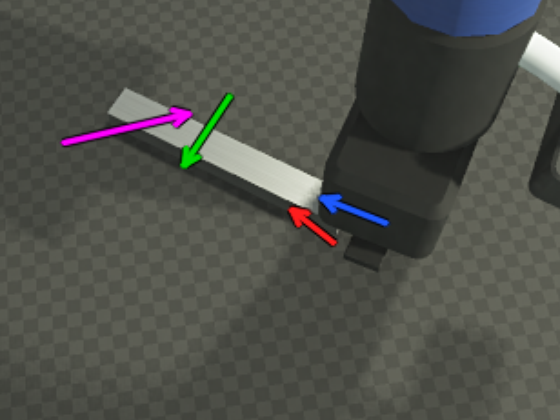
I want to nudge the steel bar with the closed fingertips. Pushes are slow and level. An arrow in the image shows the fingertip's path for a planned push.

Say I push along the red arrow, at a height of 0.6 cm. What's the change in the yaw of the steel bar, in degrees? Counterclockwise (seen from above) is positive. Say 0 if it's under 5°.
0

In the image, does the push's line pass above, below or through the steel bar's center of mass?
Through it

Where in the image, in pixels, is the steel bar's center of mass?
[228, 159]

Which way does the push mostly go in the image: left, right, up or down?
left

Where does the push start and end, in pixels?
From [333, 242] to [291, 209]
